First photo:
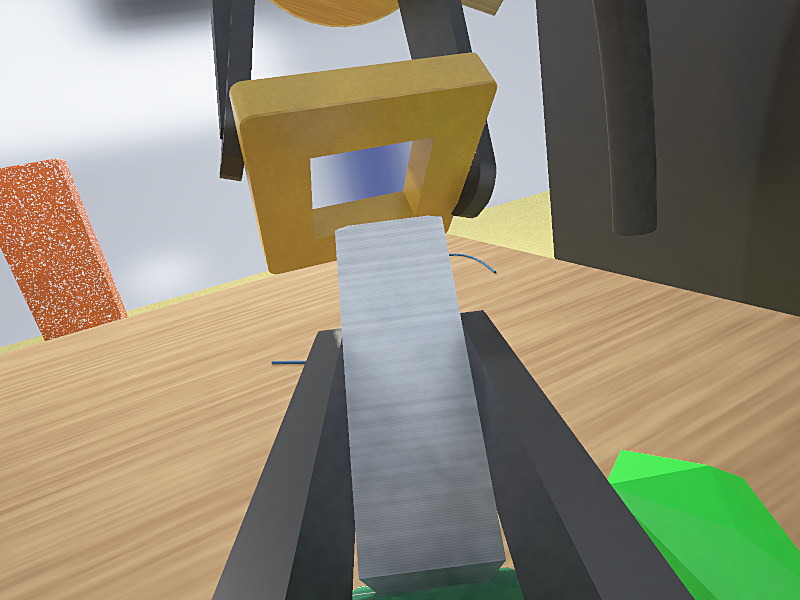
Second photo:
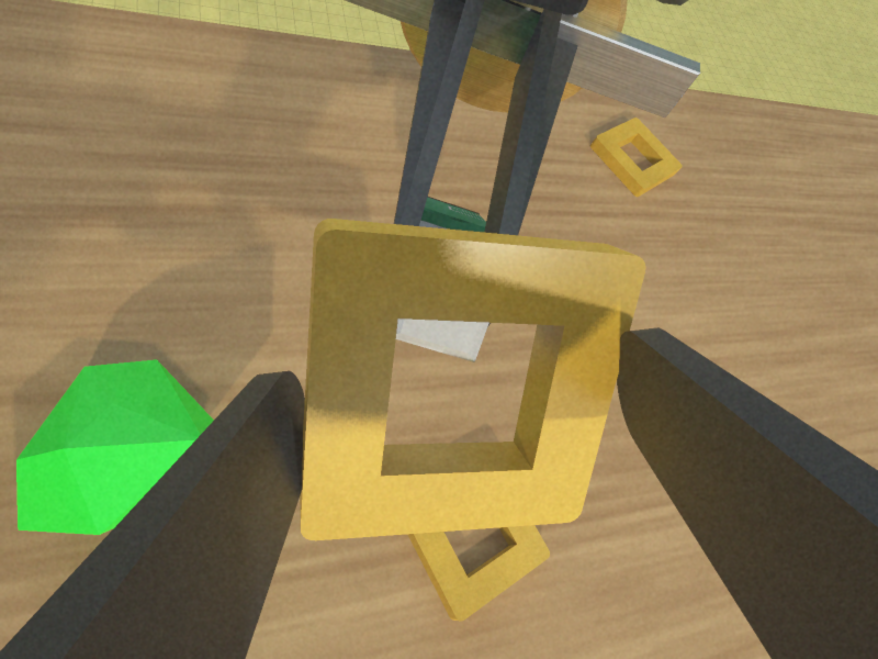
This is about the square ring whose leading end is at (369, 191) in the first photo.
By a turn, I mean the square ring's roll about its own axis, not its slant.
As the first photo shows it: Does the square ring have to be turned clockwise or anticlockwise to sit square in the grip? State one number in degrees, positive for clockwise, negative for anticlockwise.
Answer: 15

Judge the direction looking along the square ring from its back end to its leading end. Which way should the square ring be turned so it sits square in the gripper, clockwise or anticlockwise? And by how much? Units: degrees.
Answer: Anticlockwise, 15°

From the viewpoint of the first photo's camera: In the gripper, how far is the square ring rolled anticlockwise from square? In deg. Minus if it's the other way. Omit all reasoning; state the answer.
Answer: 15

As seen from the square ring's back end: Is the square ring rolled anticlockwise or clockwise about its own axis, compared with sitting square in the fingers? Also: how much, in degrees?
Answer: Clockwise, 15°
